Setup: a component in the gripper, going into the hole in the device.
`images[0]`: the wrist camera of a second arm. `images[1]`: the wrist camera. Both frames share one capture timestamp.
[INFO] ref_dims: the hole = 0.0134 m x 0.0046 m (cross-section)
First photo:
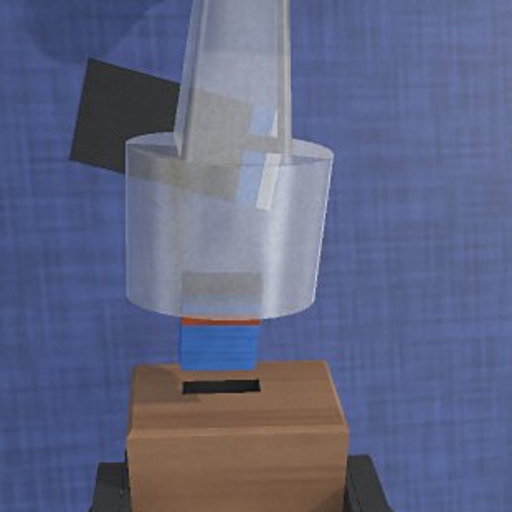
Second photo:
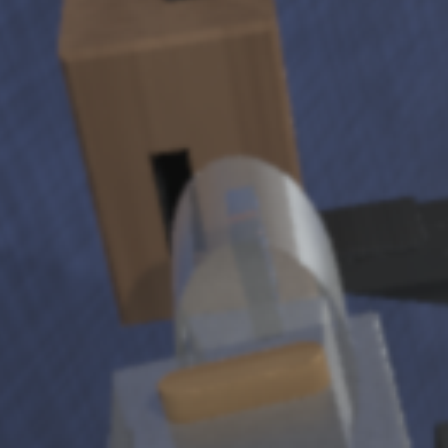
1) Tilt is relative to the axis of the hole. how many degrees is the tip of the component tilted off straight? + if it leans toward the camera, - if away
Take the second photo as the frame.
-4°

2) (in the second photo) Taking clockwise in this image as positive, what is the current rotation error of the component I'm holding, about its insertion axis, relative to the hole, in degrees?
-4°

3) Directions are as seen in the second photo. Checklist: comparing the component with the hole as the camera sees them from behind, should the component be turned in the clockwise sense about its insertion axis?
Yes
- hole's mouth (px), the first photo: (221, 386)
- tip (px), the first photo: (216, 365)
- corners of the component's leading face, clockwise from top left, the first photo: (180, 361), (250, 361), (253, 370), (182, 370)
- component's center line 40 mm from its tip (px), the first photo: (234, 95)
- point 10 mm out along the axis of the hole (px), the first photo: (220, 333)
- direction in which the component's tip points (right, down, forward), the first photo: [-0.07, 0.81, 0.58]
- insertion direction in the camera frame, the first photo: [0.00, 0.82, 0.57]
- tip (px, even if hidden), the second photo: (251, 233)
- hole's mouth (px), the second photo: (178, 203)
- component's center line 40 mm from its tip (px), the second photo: (272, 406)
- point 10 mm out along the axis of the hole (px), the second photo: (179, 243)
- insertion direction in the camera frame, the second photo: [-0.07, -0.60, 0.80]
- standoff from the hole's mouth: 8.1 mm
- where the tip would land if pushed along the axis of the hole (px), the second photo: (248, 201)
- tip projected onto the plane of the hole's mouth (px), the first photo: (217, 410)

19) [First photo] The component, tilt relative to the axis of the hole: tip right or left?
left

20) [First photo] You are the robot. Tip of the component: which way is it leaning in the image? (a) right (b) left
b

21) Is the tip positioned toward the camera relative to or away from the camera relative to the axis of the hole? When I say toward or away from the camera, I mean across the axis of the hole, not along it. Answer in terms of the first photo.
toward

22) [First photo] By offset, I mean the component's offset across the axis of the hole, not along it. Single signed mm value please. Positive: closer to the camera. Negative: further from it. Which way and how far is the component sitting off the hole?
8.1
